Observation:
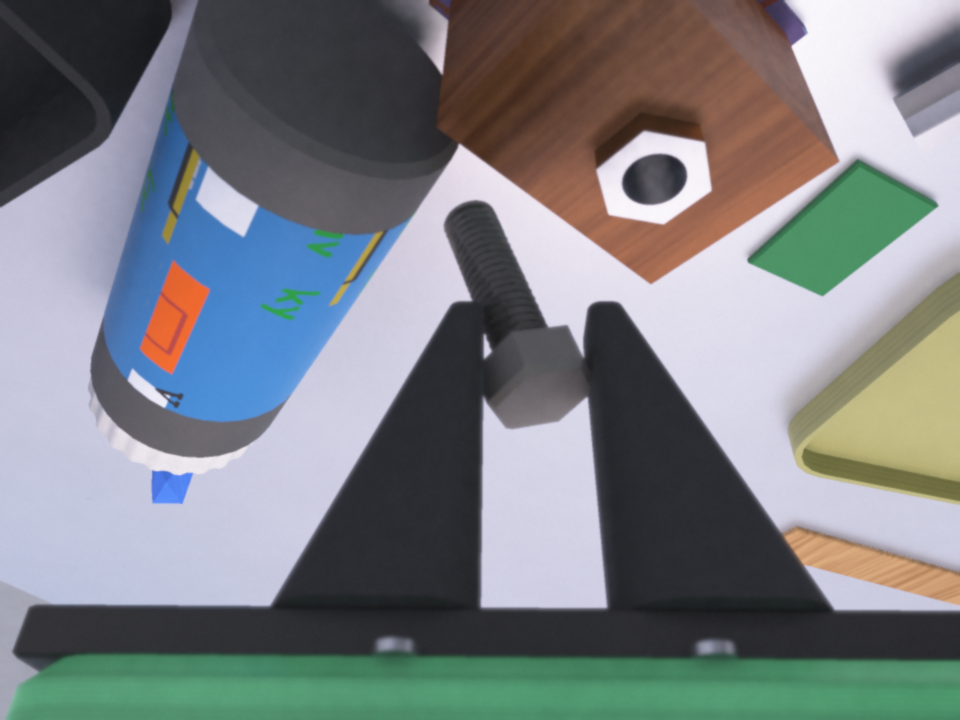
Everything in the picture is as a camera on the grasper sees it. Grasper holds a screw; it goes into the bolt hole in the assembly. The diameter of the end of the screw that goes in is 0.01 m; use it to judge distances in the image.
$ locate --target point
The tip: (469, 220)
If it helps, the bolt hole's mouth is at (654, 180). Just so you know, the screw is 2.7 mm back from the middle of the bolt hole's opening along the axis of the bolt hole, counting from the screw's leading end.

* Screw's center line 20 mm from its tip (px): (503, 300)
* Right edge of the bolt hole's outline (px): (687, 177)
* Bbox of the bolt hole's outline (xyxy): [621, 153, 687, 205]
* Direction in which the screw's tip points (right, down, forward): [-0.29, -0.76, 0.58]
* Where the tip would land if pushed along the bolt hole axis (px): (469, 210)
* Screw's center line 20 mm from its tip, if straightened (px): (464, 302)

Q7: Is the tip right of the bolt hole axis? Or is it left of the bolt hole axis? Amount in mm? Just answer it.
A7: Left, 33 mm

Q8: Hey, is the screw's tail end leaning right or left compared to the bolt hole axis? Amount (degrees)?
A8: Right, 18°

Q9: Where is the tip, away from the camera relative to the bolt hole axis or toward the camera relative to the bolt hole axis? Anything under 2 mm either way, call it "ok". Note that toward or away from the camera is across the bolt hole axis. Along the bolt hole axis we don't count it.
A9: Away

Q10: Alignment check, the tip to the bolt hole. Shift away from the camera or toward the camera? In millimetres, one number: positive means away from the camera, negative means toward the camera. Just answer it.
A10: -4

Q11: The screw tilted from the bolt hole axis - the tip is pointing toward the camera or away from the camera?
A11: Toward
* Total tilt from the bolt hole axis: 18°
